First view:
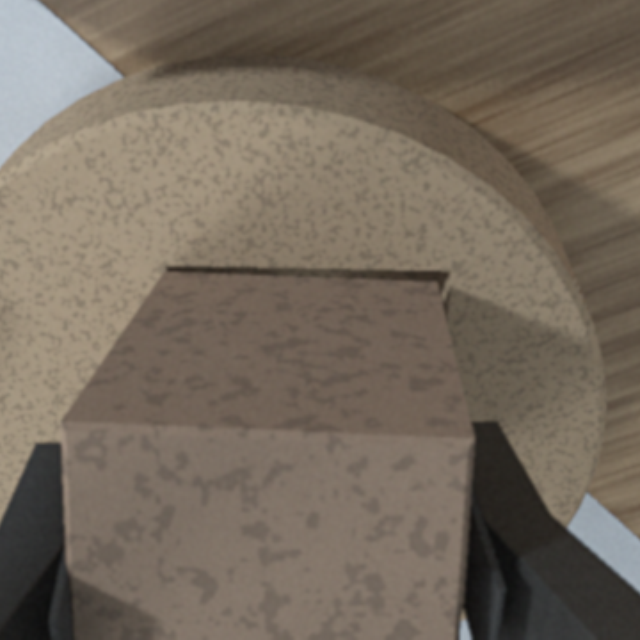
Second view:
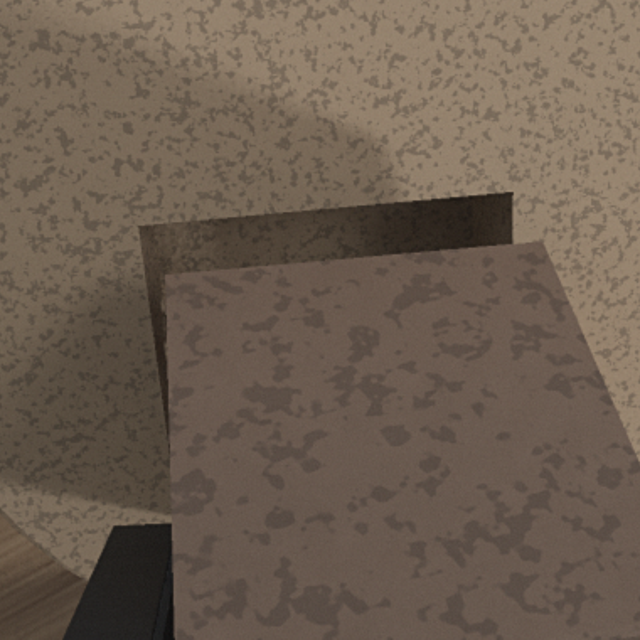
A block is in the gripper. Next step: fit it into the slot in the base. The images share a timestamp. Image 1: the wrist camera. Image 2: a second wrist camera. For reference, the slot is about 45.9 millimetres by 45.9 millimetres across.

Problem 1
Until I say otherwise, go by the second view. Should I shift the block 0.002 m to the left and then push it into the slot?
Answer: No. Tilt the block's back end 13° toward the viewer, pivoting on its leading end. Then make that move, and push it straight in.
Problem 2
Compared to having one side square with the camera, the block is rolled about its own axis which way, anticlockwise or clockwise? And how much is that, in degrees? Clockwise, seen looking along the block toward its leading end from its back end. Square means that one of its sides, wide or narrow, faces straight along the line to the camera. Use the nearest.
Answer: 8° clockwise
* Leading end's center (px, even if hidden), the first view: (297, 401)
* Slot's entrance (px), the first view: (309, 384)
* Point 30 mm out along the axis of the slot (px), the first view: (297, 513)
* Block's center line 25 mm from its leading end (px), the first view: (285, 479)
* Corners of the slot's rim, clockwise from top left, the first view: (165, 265), (451, 270), (435, 489), (184, 482)
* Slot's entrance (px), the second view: (341, 368)
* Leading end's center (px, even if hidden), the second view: (359, 388)
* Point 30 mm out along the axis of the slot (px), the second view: (375, 511)
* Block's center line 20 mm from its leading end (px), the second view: (384, 511)
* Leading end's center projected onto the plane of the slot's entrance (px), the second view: (354, 368)
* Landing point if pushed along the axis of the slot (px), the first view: (299, 382)
